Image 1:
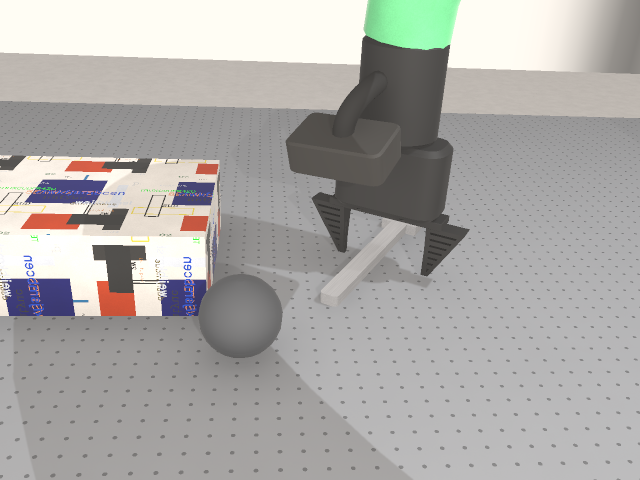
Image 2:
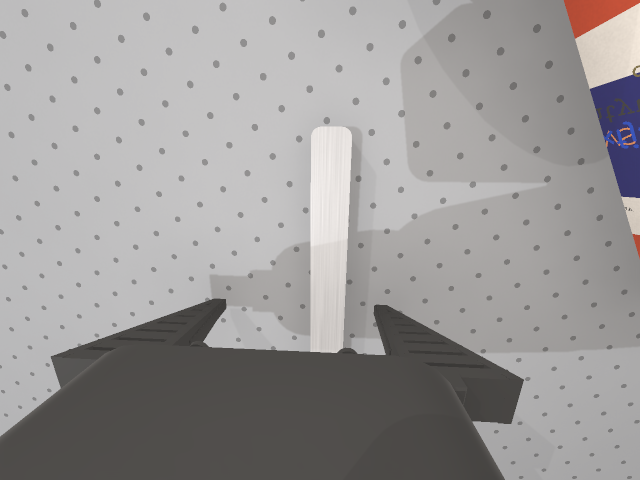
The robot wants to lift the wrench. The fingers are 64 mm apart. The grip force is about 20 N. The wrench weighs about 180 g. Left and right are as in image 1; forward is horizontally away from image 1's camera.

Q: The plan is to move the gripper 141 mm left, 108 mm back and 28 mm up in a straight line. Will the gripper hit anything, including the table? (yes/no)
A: yes
